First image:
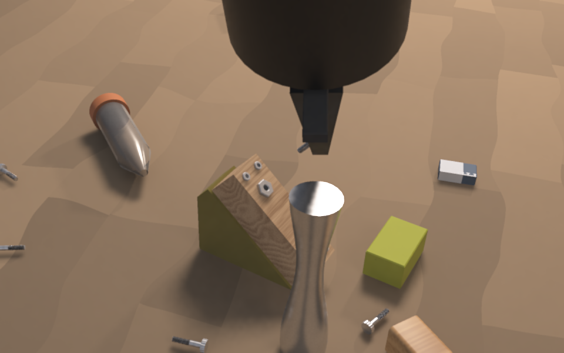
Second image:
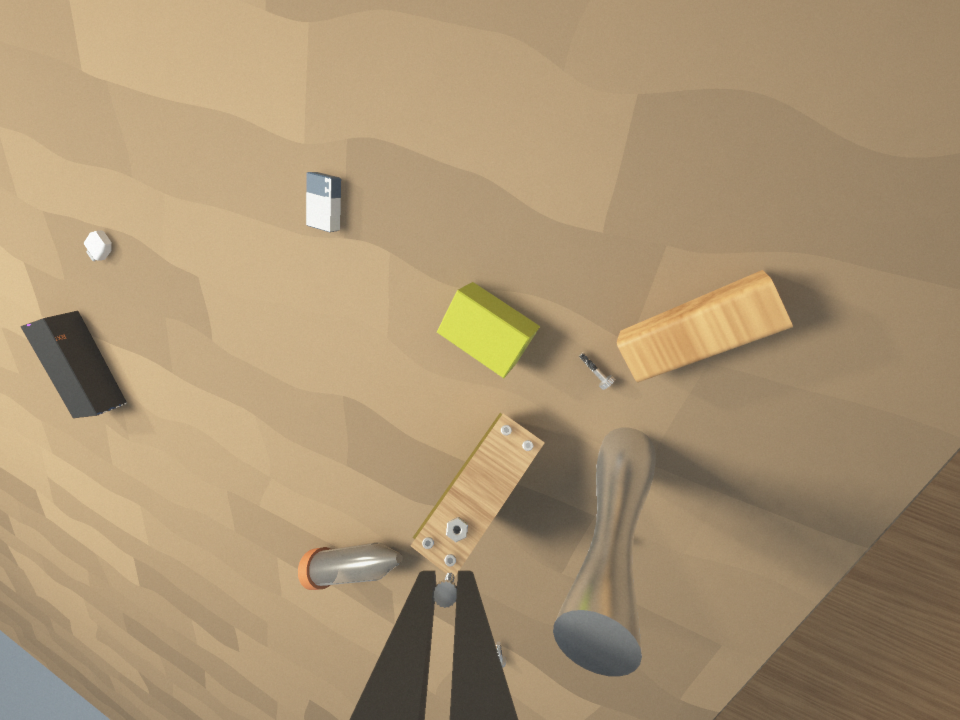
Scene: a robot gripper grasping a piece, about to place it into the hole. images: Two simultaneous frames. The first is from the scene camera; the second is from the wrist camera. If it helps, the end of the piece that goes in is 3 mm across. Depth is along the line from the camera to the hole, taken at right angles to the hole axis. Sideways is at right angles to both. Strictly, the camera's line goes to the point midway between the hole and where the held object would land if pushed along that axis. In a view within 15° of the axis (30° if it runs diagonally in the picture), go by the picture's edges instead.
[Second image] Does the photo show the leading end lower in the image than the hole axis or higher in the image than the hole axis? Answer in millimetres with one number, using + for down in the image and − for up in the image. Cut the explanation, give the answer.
8
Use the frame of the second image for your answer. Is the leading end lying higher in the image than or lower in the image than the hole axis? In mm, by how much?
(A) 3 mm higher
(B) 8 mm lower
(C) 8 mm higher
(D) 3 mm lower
B
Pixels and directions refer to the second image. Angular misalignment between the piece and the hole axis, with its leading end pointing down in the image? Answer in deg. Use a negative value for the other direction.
-1.0
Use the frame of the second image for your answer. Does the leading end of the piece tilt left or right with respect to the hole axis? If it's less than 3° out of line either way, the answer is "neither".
neither
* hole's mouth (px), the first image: (266, 187)
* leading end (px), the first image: (299, 150)
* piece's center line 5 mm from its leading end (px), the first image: (305, 146)
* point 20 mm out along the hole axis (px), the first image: (288, 172)
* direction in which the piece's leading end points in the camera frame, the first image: [-0.58, 0.40, 0.71]
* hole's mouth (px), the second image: (456, 530)
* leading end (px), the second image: (450, 576)
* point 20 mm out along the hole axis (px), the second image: (454, 538)
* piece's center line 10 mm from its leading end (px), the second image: (447, 586)
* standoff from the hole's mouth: 40 mm
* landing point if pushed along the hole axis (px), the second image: (456, 551)
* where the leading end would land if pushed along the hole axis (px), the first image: (253, 182)
